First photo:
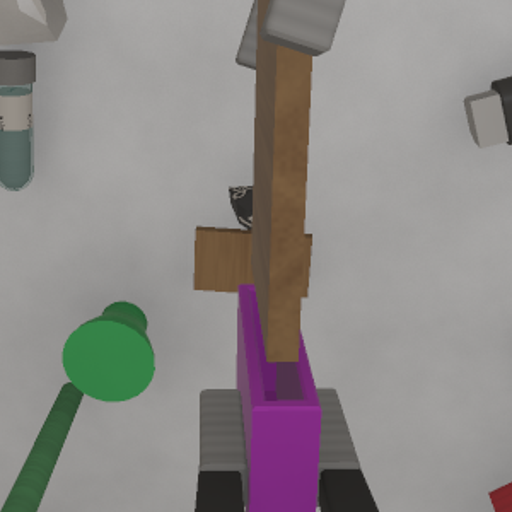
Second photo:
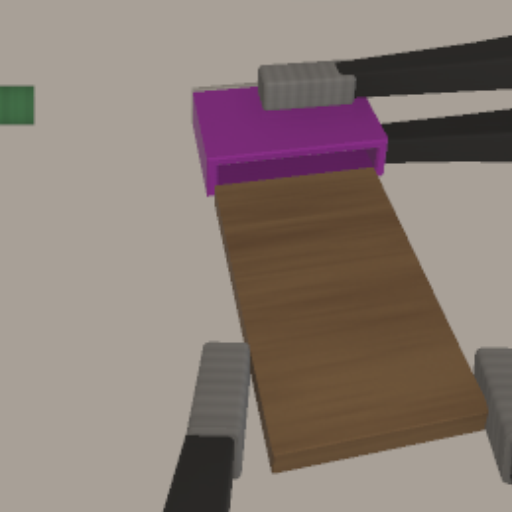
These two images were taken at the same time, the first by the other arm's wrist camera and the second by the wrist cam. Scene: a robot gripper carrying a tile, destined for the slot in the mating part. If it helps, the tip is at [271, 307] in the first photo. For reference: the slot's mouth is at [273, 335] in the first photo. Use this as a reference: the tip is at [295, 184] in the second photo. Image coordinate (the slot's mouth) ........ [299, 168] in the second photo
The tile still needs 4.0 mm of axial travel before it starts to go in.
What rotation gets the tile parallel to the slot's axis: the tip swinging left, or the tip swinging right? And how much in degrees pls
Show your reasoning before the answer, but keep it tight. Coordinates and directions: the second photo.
Tip at [295, 184]
50 mm back along its center line: [379, 427]
If it were straight, that would be at [378, 428]
The difference has a component of 0.6 px right
At about 7.5 px/mm, that's 0.6 / 7.5 = 0.1 mm
Its rear end leans asin(0.1 / 50) = 0° that way
Answer: 0 degrees

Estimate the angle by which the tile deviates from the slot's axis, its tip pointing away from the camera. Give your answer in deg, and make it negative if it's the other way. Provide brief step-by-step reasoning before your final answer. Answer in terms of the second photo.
If it were straight, the tile would be seen about 43° from end-on
It's seen about 43° from end-on
Its rear end leans 43 - 43 = 0°
Answer: 0

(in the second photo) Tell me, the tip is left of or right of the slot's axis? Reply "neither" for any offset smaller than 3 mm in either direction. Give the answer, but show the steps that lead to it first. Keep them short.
Tip at [295, 184], slot at [299, 168]
Gap along the axis ≈ 4.0 mm
Pushed straight in, it lands at [290, 170]
Its miss has a component of 9.0 px left
Scale that way ≈ 5.3 px/mm
Offset = 9.0 / 5.3 = 1.7 mm
Answer: neither

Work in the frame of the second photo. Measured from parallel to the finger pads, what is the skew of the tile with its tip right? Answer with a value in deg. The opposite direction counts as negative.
-14

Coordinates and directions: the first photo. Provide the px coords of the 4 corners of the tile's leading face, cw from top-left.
[251, 264], [275, 264], [298, 362], [266, 363]

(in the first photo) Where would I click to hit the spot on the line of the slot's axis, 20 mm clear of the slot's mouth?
[277, 216]

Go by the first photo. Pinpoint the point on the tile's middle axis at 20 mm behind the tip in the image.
[275, 186]

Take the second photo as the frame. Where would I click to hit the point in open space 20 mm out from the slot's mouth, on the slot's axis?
[326, 243]

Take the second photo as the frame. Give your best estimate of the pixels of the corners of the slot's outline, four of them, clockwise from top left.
[217, 166], [377, 149], [375, 170], [217, 188]

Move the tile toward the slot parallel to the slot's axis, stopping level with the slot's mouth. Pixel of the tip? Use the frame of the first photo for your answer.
[270, 330]
